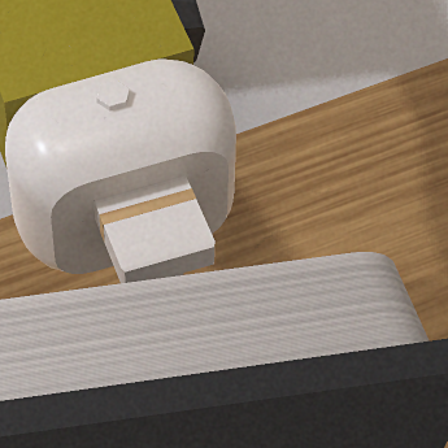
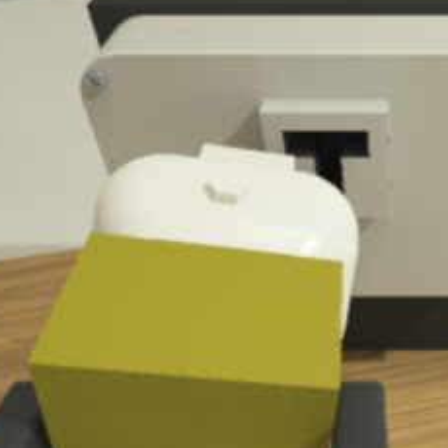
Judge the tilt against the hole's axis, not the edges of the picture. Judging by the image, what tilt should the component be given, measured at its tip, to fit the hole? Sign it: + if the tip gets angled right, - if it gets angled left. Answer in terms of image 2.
3°

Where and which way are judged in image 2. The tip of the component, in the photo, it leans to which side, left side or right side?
left

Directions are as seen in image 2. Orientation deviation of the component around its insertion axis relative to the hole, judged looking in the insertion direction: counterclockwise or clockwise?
clockwise

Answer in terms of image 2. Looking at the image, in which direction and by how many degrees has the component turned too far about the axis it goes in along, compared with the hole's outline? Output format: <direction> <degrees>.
clockwise 11

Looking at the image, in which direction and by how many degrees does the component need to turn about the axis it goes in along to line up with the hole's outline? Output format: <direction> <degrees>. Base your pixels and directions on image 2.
counterclockwise 11

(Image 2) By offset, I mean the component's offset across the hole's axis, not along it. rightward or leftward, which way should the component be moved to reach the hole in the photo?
rightward
